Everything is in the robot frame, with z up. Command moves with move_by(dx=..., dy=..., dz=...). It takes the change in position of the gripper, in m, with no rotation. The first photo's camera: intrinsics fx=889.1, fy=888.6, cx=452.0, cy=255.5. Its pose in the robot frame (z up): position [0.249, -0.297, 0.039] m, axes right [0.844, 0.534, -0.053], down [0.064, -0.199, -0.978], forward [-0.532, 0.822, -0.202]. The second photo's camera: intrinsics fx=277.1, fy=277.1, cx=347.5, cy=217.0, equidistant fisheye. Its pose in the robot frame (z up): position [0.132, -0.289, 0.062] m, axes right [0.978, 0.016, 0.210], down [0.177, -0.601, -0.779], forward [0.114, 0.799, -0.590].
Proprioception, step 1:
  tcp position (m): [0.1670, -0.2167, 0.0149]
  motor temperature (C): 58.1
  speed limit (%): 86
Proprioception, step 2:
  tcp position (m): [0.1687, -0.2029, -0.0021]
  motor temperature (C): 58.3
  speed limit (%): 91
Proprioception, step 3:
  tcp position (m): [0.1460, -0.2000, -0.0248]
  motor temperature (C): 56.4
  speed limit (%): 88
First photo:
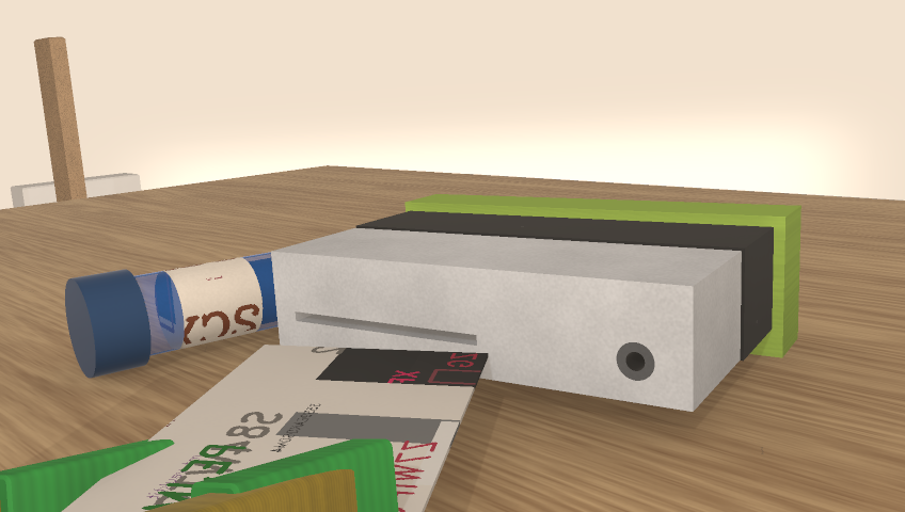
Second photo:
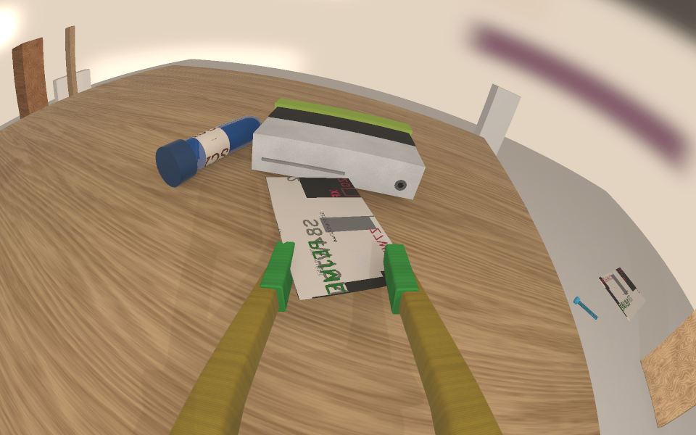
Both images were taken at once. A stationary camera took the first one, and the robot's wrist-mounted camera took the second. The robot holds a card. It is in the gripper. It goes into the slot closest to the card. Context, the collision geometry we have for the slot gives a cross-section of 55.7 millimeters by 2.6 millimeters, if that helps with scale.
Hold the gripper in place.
move_by(dx=0.0000, dy=0.0000, dz=0.0000)

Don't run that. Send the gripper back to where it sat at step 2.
move_by(dx=0.0227, dy=-0.0029, dz=0.0227)
